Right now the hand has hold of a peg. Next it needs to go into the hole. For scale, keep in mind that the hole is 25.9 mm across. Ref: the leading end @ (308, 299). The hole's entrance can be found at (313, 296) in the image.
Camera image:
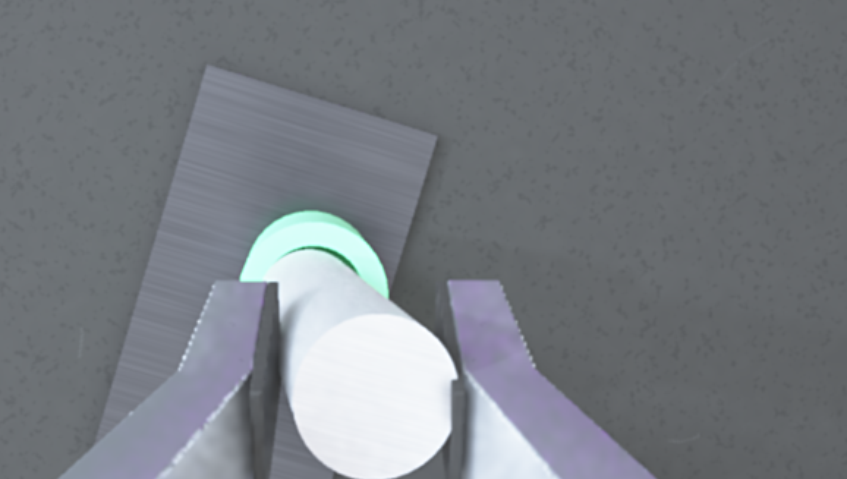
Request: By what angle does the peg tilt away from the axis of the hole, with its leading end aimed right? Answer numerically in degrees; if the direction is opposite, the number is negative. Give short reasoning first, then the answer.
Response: Leading end at (308, 299)
50 mm back along its center line: (332, 333)
If it were straight, that would be at (311, 335)
The difference has a component of 20.5 px right
At about 5.03 px/mm, that's 20.5 / 5.03 = 4.1 mm
Its back end leans asin(4.1 / 50) = 5° that way, so its leading end points left
Answer: -5
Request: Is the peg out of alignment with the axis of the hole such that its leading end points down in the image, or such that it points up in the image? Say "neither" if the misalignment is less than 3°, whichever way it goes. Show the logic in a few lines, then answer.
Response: Leading end at (308, 299)
50 mm back along its center line: (332, 333)
If it were straight, that would be at (311, 335)
The difference has a component of 1.2 px up in the image
At about 4.98 px/mm, that's 1.2 / 4.98 = 0.2 mm
Its back end leans asin(0.2 / 50) = 0° that way
Answer: neither
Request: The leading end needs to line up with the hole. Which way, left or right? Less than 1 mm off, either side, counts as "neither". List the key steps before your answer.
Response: Leading end at (308, 299), hole at (313, 296)
Gap along the axis ≈ 6.0 mm
Pushed straight in, it lands at (308, 296)
Its miss has a component of 5.2 px left
Scale that way ≈ 3.99 px/mm
Offset = 5.2 / 3.99 = 1.3 mm
Answer: right
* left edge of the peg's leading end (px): (258, 300)
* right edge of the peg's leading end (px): (358, 298)
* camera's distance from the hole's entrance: 26.8 cm
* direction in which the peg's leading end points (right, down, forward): [-0.14, -0.06, 0.99]
